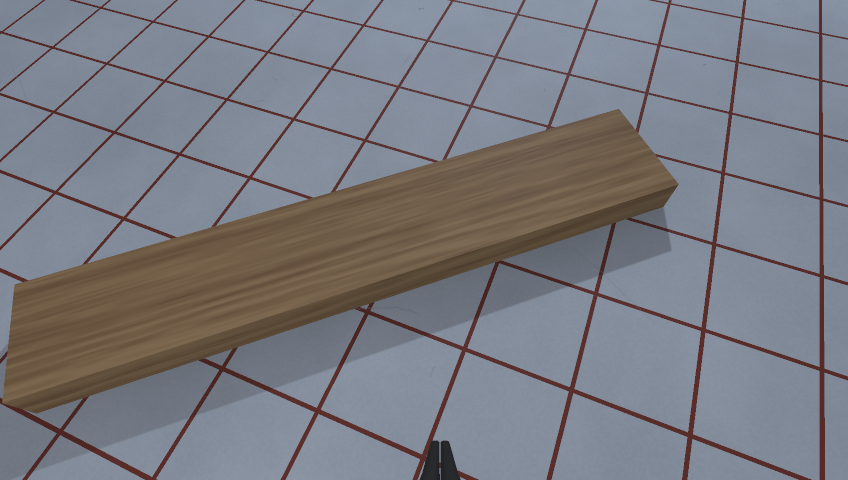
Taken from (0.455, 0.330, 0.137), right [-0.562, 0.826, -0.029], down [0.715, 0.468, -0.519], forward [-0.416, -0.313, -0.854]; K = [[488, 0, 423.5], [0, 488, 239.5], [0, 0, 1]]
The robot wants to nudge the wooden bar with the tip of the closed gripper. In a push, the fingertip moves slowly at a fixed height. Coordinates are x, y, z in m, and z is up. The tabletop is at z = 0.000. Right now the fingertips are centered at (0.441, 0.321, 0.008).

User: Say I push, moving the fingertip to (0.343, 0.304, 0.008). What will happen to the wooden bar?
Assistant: It slides, and turns counterclockwise by about 15° (seen from above).

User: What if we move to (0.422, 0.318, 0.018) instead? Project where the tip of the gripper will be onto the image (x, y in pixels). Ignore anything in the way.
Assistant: (472, 373)

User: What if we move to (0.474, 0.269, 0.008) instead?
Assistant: (192, 447)

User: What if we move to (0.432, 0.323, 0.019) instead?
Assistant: (471, 420)
